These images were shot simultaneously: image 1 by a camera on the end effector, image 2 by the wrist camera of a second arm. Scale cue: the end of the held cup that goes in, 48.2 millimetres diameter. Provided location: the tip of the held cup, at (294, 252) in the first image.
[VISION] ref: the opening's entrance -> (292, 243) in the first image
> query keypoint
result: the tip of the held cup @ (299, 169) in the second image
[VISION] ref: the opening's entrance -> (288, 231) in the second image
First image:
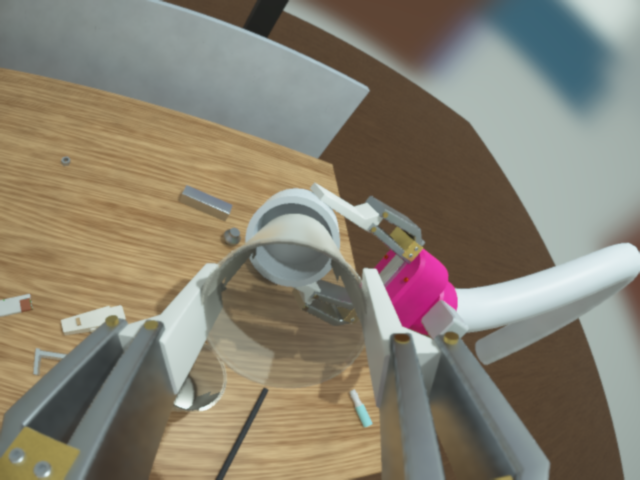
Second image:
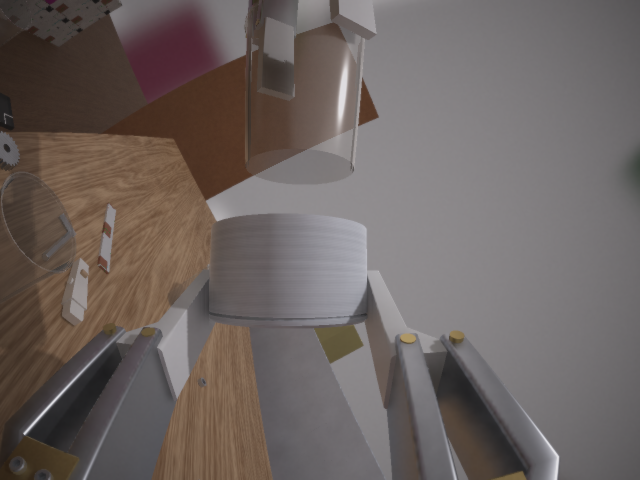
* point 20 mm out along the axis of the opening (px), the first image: (289, 252)
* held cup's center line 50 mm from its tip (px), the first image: (289, 286)
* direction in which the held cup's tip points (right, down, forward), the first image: [-0.02, -0.29, 0.96]
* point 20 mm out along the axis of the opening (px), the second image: (289, 186)
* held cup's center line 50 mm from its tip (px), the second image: (303, 76)
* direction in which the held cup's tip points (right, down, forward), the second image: [-0.02, 0.99, -0.12]
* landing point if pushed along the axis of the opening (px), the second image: (298, 230)
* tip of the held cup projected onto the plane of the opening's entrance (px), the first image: (297, 239)
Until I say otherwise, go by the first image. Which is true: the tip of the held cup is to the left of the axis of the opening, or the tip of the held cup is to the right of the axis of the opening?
right
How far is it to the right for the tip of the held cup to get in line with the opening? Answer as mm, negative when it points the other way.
-2.9
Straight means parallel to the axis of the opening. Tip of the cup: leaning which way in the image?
Left
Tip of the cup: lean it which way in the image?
Right
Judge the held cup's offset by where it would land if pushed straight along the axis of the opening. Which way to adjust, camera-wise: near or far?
Far.
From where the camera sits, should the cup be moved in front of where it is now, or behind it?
behind
